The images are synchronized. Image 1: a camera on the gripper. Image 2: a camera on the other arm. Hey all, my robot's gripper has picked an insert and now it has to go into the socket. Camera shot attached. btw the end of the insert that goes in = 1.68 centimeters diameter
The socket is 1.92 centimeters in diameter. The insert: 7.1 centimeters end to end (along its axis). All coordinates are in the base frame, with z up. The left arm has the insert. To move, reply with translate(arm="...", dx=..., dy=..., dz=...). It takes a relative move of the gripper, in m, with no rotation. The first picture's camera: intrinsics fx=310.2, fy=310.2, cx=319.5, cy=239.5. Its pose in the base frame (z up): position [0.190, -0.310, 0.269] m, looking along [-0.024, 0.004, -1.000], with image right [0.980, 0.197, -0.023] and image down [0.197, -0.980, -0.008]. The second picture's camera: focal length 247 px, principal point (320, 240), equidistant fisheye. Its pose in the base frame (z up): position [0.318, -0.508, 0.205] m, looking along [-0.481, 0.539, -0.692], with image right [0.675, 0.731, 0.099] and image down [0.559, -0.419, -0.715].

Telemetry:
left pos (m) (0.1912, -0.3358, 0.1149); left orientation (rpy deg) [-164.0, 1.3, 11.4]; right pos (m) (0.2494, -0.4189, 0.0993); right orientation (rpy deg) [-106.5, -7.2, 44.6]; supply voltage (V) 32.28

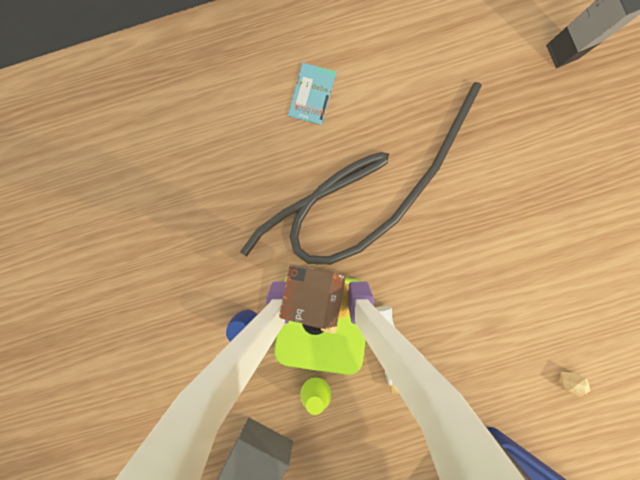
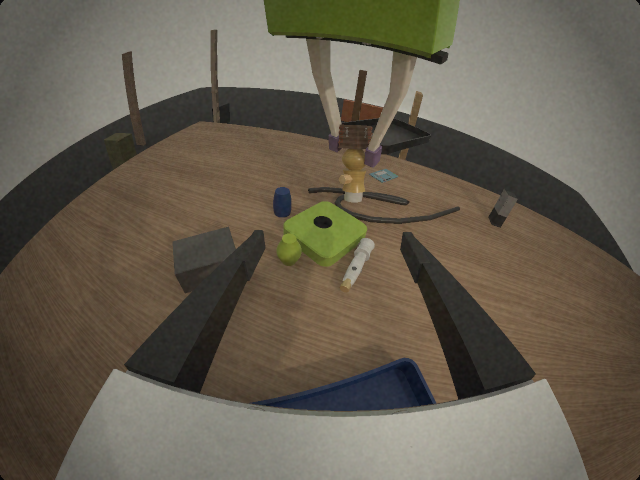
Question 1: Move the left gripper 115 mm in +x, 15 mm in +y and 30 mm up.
translate(arm="left", dx=0.1150, dy=0.0150, dz=0.0300)
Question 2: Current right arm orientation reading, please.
[-106.5, -7.2, 44.6]
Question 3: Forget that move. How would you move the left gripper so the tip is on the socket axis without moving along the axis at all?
translate(arm="left", dx=-0.0140, dy=-0.0231, dz=0.0000)
